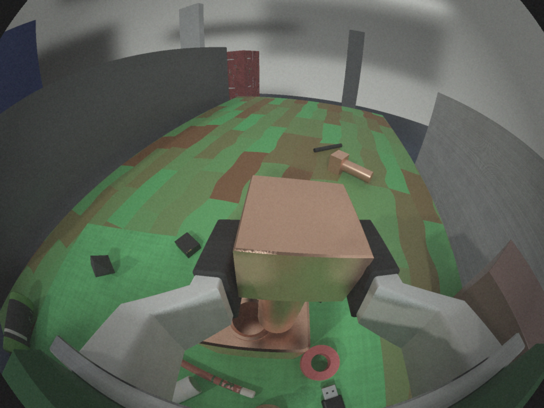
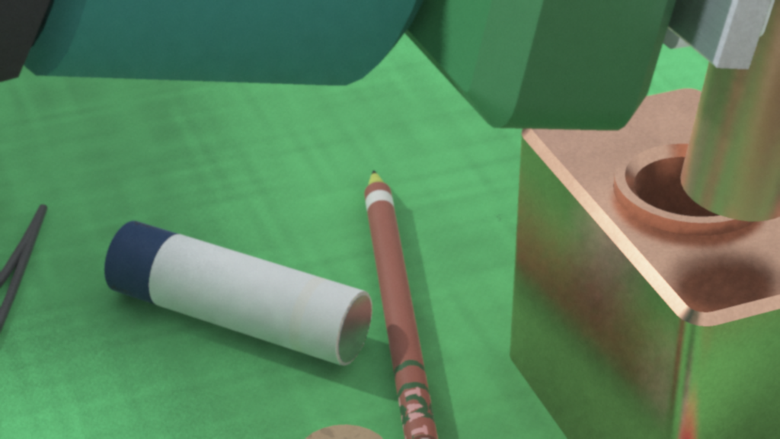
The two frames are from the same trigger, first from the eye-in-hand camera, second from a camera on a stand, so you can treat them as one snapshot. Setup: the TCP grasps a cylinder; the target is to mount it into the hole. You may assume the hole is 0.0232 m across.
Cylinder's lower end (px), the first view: (276, 316)
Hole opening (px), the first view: (249, 317)
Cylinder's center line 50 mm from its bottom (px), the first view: (288, 271)
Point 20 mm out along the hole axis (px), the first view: (246, 307)
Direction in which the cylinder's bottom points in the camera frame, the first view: [-0.08, 0.79, 0.61]
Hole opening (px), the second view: (691, 179)
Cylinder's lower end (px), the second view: (737, 187)
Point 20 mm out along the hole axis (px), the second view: (702, 94)
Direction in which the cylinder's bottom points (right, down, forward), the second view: [-0.10, 0.80, 0.59]
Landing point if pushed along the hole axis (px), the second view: (732, 223)
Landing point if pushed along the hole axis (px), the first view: (276, 319)

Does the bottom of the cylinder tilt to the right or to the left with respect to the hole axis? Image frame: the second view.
Left

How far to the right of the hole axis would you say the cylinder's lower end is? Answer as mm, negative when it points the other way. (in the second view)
9.0

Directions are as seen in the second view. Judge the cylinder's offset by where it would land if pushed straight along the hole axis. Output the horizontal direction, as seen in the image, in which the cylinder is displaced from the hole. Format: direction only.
right

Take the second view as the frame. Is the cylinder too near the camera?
Yes
